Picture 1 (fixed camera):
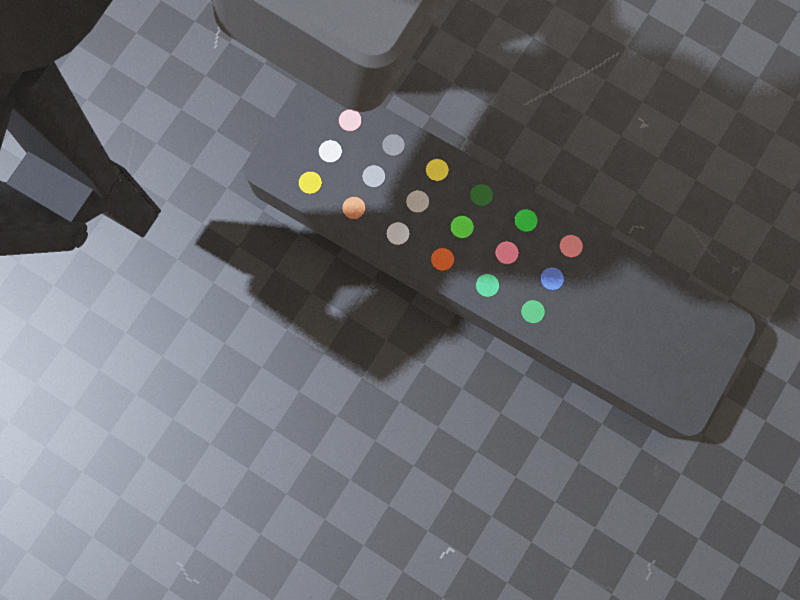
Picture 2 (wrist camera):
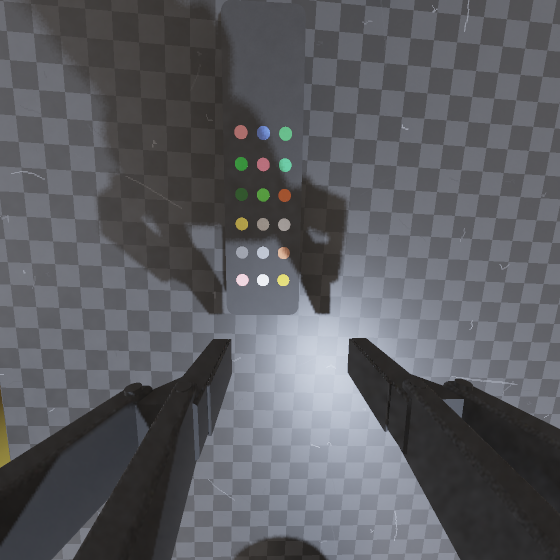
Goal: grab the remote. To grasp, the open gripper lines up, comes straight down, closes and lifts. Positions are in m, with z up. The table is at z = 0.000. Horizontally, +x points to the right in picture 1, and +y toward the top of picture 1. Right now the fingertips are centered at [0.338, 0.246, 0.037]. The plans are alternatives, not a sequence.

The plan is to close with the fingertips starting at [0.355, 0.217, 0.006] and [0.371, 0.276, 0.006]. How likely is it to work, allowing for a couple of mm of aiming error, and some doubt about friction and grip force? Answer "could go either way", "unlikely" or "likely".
likely

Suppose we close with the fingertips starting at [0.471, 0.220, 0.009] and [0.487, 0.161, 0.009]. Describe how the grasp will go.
A finger hits the remote on the way in.

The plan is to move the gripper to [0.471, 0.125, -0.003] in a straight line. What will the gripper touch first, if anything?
The remote

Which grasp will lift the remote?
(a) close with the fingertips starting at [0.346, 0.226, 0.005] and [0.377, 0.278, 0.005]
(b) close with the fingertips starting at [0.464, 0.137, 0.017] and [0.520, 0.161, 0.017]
(a)

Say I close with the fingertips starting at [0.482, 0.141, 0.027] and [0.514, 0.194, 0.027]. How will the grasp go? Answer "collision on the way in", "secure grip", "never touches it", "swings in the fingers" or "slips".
never touches it

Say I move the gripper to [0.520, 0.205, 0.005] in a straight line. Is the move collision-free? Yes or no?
No

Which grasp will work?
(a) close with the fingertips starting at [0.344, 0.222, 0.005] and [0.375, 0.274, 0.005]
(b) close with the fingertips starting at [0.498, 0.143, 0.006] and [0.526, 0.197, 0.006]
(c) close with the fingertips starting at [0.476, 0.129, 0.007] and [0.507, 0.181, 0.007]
(a)

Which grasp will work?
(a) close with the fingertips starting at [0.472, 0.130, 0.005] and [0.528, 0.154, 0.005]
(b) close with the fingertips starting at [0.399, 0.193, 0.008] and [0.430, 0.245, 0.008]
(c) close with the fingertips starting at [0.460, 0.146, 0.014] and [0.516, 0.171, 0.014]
(b)

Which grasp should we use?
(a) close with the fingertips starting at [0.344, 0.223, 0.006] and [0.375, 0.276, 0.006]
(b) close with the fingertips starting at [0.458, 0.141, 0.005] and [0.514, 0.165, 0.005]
(a)
